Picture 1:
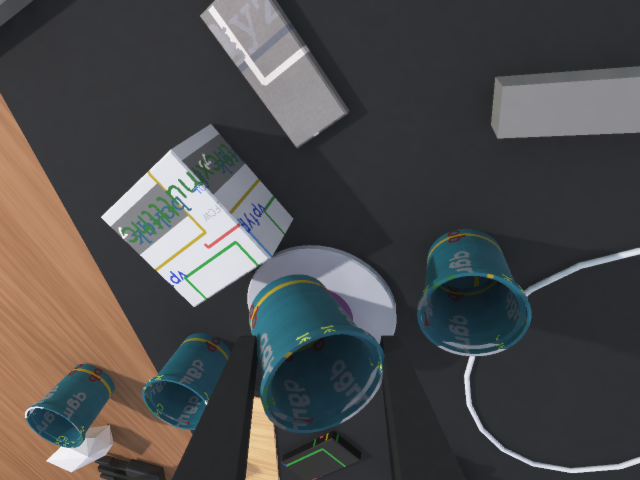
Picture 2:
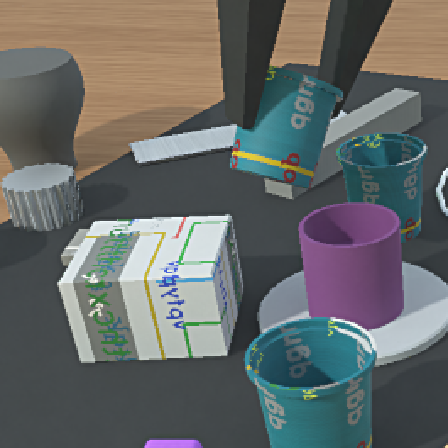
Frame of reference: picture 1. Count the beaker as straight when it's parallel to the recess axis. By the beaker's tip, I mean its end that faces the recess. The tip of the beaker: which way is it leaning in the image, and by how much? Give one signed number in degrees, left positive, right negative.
30°
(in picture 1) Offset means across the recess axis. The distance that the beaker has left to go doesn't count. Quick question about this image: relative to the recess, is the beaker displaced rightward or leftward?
It's displaced leftward.
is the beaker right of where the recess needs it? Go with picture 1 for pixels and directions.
no
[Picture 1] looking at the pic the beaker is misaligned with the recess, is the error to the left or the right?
to the left
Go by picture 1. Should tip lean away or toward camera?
toward
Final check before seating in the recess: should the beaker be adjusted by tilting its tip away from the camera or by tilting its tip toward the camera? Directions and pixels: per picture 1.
It should be adjusted by tilting its tip 13° toward the camera.
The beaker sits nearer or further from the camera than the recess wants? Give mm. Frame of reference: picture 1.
Nearer, 30.2 mm.
